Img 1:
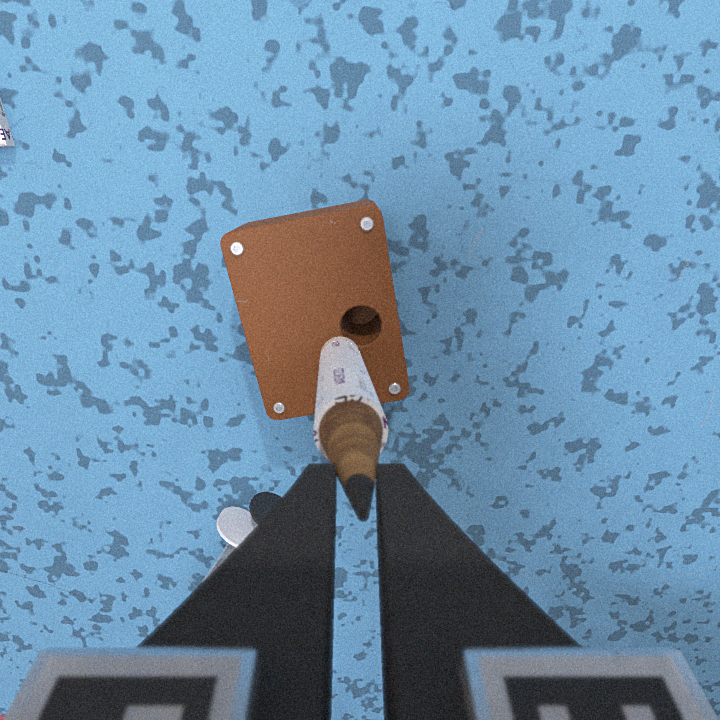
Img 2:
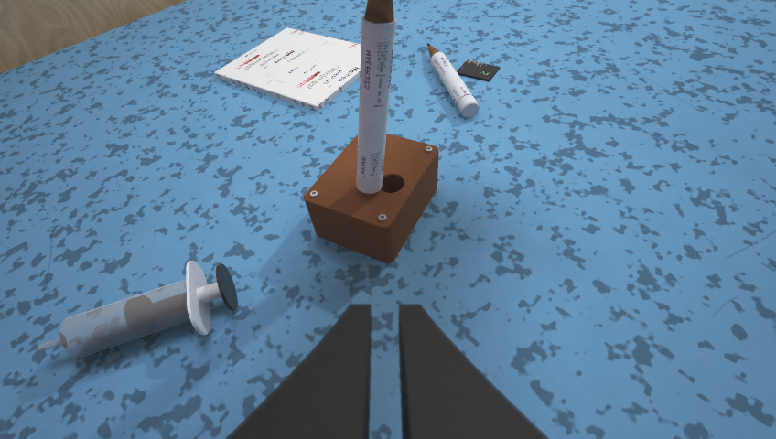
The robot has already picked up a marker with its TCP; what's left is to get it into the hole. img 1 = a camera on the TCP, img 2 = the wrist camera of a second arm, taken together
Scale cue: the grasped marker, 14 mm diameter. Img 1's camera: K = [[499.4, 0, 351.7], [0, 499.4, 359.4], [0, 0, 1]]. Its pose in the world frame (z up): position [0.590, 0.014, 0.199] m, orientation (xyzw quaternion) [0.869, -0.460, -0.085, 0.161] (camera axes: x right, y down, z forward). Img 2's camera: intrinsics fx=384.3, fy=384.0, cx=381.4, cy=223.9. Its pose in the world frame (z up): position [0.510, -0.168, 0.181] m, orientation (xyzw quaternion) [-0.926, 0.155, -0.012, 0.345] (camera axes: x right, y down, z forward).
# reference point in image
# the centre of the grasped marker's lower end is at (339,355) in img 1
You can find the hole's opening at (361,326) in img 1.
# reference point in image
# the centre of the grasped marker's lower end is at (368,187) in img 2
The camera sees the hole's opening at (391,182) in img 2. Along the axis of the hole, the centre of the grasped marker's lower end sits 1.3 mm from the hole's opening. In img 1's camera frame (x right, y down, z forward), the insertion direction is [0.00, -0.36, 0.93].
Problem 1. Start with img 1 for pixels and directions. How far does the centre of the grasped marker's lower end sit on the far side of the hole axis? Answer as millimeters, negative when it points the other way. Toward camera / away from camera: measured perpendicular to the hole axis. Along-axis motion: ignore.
11
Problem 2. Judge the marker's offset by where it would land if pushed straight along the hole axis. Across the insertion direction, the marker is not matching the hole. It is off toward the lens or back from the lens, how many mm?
Back from the lens, 11 mm.
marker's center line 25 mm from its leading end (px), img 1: (341,369)
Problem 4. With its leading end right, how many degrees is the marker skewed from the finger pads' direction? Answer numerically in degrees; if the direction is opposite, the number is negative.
-2.8
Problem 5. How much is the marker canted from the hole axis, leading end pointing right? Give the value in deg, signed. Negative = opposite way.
-2.6
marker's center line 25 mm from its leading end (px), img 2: (371,147)
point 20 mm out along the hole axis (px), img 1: (362,345)
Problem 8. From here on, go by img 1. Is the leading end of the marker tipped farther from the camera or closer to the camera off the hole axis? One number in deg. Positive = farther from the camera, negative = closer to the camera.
11.0
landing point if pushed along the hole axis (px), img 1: (340,354)
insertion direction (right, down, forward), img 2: [0.09, 0.64, 0.76]
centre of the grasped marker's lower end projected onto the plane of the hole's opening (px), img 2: (369,188)
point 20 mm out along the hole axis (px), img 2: (388,155)
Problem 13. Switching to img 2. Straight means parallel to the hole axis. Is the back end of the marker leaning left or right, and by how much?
Right, 9.6°
